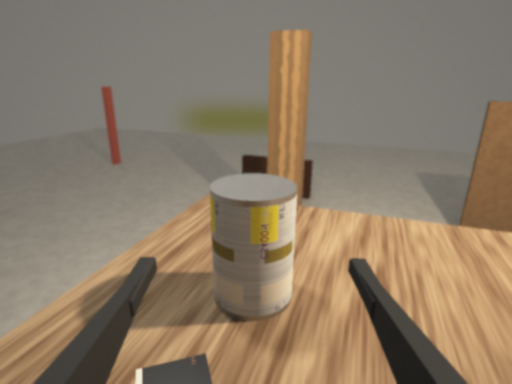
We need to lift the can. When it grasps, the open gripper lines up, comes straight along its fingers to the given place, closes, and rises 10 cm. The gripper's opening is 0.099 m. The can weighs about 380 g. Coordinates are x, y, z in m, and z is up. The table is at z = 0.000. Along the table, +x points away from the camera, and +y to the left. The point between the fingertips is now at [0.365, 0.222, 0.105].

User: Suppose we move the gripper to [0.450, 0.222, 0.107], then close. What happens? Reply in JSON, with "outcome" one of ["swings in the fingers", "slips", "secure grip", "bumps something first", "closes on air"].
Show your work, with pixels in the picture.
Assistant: Open fingertips: [188, 201] and [318, 202]
Their height above the table: 0.107 m
Way in: clear.
The fingers overlap it by 0.006 m from their tips.
They meet a corner or a slope.
That's too steep for friction to hold.
Answer: {"outcome": "slips"}

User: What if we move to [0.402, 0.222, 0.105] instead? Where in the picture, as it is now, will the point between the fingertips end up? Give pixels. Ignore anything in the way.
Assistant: [253, 232]

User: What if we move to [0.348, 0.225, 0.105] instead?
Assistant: [246, 284]

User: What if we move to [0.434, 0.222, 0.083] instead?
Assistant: [253, 240]
